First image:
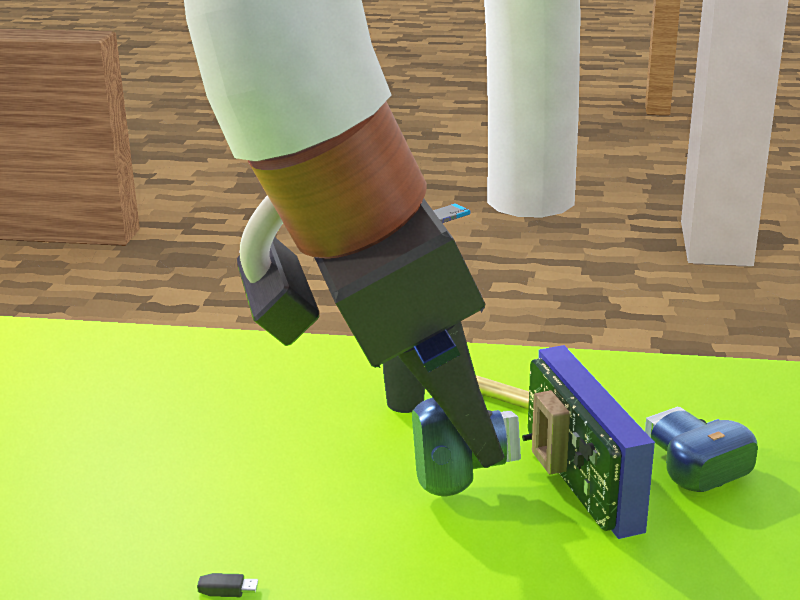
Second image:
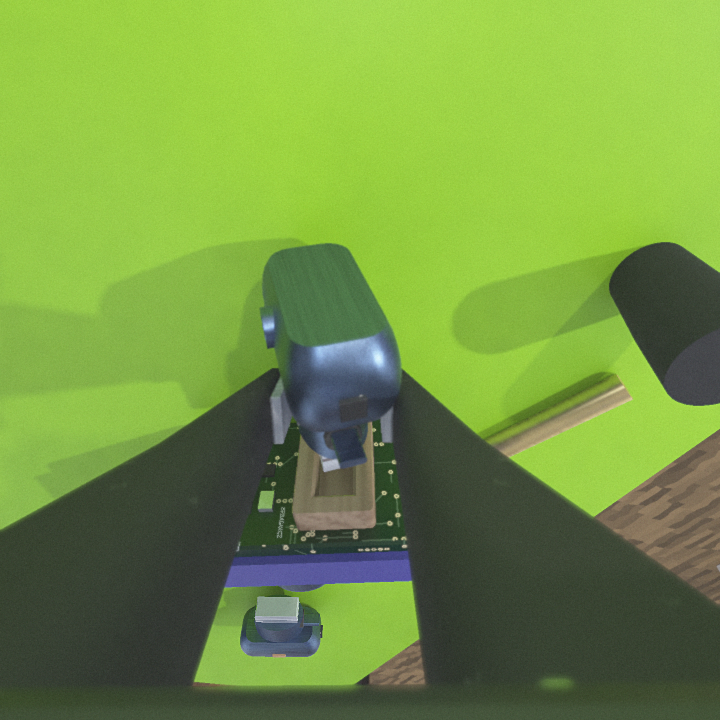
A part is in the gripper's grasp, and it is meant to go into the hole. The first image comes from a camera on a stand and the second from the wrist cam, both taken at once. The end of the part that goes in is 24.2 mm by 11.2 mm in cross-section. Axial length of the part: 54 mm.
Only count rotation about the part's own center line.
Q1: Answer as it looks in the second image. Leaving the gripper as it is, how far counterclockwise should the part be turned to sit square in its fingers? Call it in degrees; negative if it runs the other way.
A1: -16
